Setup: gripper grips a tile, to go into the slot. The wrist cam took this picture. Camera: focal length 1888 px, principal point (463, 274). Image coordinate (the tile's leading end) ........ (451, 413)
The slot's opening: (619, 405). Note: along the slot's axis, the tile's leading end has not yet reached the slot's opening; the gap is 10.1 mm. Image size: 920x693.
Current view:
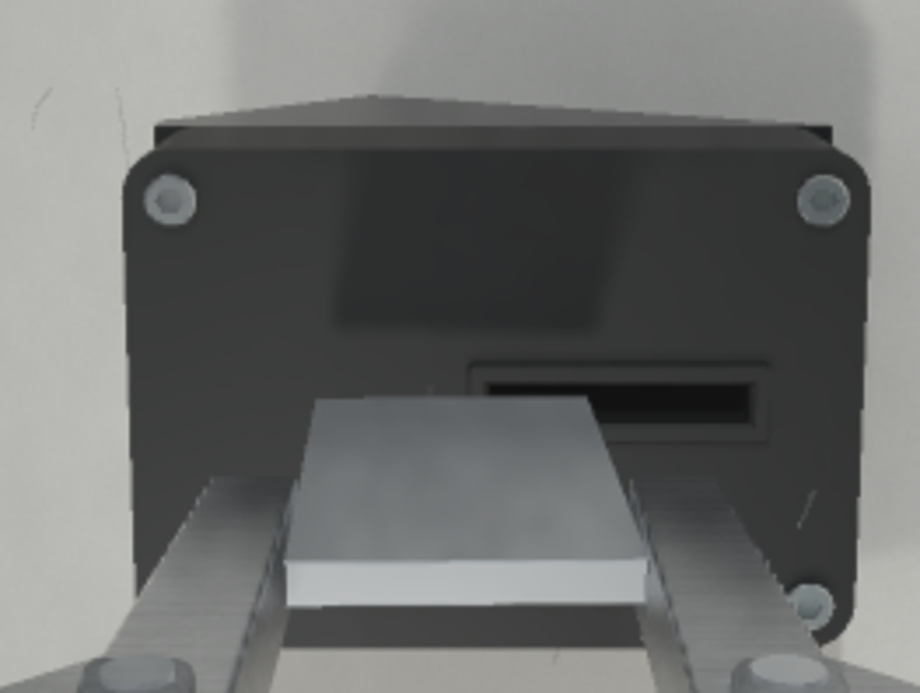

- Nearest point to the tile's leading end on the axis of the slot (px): (627, 429)
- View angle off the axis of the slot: 15 deg
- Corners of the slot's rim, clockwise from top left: (488, 386), (751, 386), (750, 424), (488, 424)
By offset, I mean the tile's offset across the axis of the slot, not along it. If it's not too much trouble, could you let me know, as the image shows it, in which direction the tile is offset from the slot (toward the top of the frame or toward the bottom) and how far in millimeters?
Toward the top of the frame, 1.8 mm
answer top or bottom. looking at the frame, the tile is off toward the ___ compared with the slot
top
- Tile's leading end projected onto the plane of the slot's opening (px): (452, 390)
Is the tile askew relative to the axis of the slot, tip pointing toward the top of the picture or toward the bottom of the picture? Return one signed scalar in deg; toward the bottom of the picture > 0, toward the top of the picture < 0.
0
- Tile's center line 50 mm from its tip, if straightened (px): (447, 577)
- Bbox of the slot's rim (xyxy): [488, 386, 751, 424]
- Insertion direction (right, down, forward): [0.00, -0.18, 0.98]
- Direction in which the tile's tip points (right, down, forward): [-0.03, -0.18, 0.98]
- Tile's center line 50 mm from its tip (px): (465, 573)
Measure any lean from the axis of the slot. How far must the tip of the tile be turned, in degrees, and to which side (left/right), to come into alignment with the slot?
2 degrees, right
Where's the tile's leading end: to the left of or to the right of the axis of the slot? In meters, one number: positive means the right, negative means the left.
-0.0184
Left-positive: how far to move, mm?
-18.4 mm
